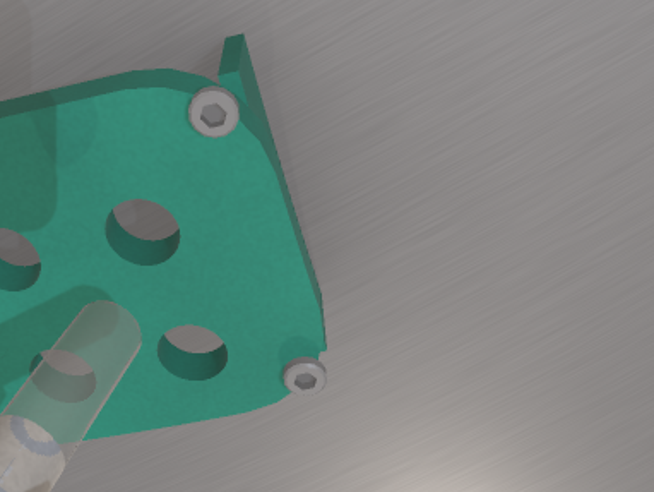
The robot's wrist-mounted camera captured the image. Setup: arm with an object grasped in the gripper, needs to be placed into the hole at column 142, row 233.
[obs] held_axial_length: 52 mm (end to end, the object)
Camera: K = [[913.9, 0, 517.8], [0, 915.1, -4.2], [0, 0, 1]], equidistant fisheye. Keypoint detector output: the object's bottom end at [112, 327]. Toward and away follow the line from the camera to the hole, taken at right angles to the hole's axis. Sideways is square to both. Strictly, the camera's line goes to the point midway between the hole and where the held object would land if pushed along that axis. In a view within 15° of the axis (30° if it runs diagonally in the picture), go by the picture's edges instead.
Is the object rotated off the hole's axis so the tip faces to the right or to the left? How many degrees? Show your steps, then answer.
Tip at [112, 327]
30 mm back along its center line: [12, 469]
If it were straight, that would be at [78, 485]
The difference has a component of 69.0 px to the left
At about 9.05 px/mm, that's 69.0 / 9.05 = 7.6 mm
Its tail end leans asin(7.6 / 30) = 15° that way, so its tip points to the right
Answer: 15° right

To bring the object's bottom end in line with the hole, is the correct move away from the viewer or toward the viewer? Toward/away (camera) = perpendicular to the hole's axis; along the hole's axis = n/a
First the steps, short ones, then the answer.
Tip at [112, 327], hole at [142, 233]
Gap along the axis ≈ 10.4 mm
Pushed straight in, it lands at [122, 284]
Its miss has a component of 54.9 px away from the viewer
Scale that way ≈ 5.75 px/mm
Offset = 54.9 / 5.75 = 9.5 mm
Answer: toward

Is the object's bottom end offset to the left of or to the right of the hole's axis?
left

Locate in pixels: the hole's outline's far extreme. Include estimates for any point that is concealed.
[134, 263]

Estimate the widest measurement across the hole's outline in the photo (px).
77

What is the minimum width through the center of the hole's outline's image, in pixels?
64

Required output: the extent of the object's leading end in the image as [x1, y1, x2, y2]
[84, 300, 140, 352]

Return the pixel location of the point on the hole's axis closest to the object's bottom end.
[132, 273]
